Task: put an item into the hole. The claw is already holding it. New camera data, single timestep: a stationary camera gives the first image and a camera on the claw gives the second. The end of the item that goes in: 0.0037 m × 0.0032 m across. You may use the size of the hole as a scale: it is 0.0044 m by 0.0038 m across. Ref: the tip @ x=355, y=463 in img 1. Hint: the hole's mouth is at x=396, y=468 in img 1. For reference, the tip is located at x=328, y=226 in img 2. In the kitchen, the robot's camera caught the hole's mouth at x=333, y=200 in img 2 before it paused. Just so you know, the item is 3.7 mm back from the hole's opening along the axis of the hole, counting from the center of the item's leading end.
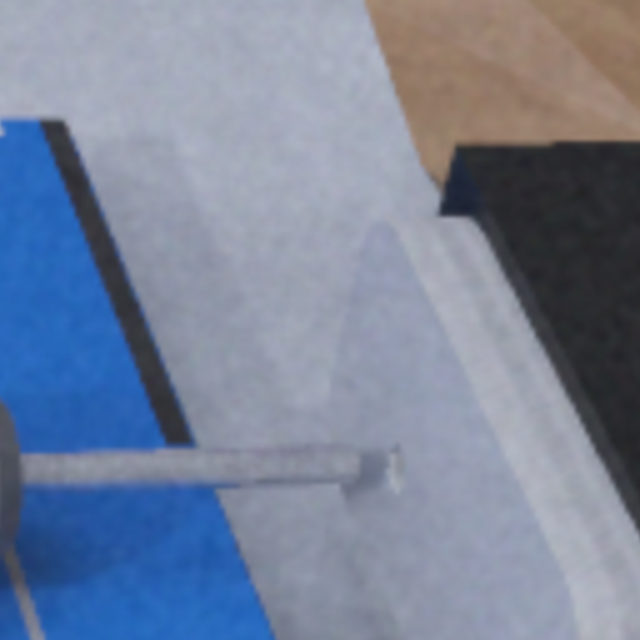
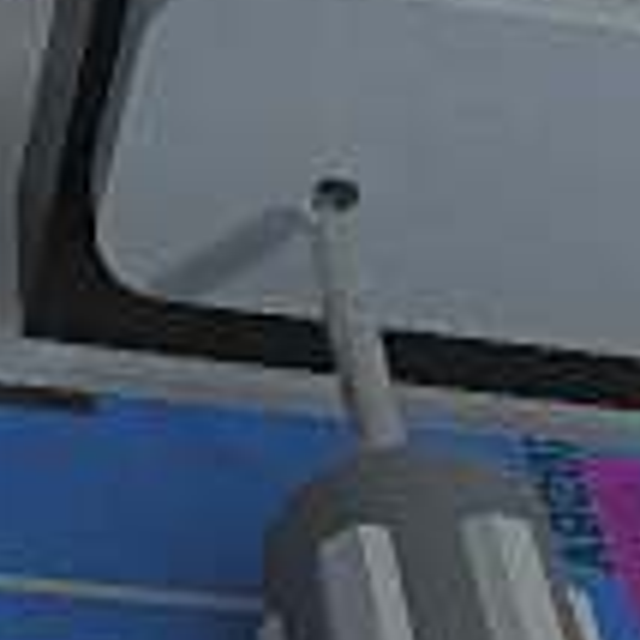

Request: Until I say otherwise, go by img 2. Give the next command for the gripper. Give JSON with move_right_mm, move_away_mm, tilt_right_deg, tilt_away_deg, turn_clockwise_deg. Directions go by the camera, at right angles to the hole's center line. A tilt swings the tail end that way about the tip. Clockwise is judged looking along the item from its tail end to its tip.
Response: {"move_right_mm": 0.8, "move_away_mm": 0.4, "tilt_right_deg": 0, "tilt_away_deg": 0, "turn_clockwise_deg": 8}
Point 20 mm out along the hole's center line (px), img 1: x=188, y=475
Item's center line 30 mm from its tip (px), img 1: x=40, y=474
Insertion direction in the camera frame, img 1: [0.99, -0.01, 0.16]
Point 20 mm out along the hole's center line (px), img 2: x=370, y=358
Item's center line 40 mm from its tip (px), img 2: x=412, y=589
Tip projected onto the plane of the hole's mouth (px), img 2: x=321, y=199
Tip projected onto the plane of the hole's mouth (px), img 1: x=393, y=461
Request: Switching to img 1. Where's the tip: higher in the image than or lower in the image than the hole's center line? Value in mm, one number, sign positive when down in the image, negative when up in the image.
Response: -0.6
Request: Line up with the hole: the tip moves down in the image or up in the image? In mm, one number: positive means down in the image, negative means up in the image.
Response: 0.6
